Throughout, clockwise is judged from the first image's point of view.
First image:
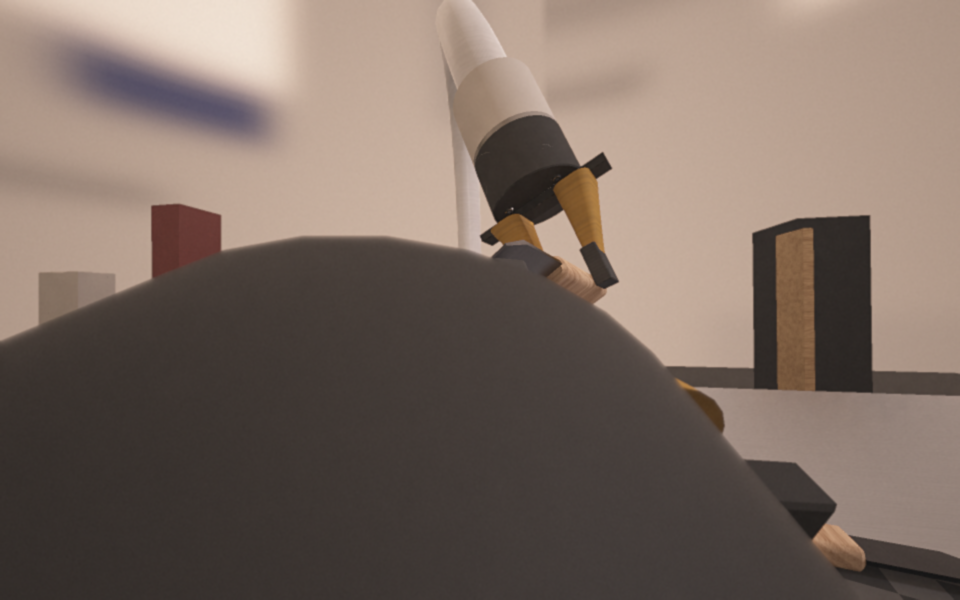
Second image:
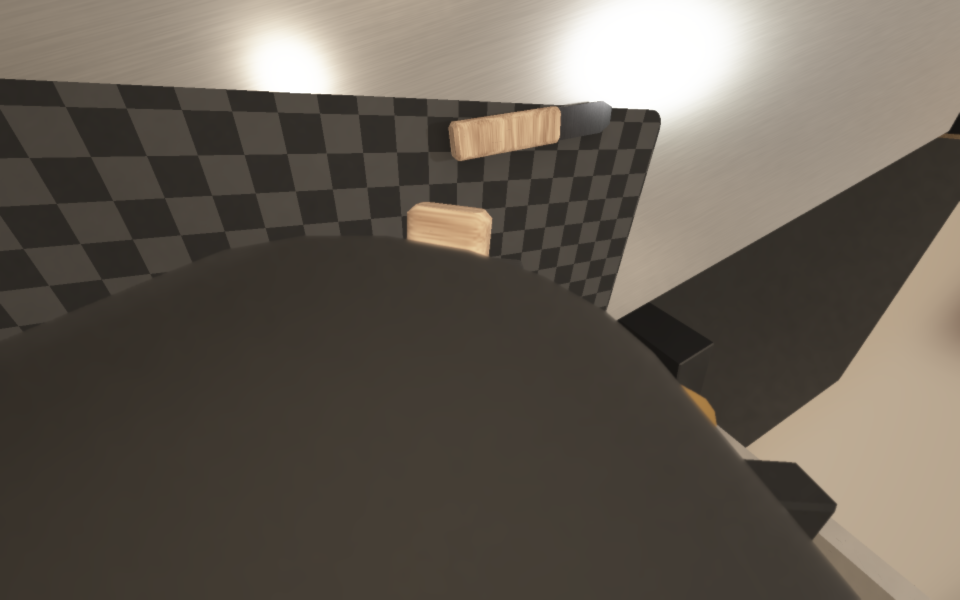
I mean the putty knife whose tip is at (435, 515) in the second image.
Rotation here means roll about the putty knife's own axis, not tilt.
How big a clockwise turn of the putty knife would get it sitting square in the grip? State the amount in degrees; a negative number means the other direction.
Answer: 13
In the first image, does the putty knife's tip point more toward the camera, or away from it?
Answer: Toward
